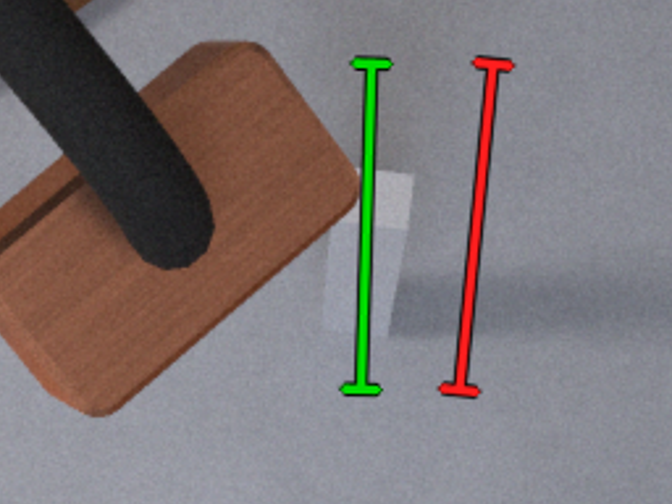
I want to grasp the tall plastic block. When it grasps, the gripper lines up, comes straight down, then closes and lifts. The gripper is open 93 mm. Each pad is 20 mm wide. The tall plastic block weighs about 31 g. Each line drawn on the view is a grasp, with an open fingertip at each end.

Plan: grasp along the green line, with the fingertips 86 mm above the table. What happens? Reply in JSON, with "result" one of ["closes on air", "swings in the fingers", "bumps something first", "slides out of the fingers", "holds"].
{"result": "holds"}
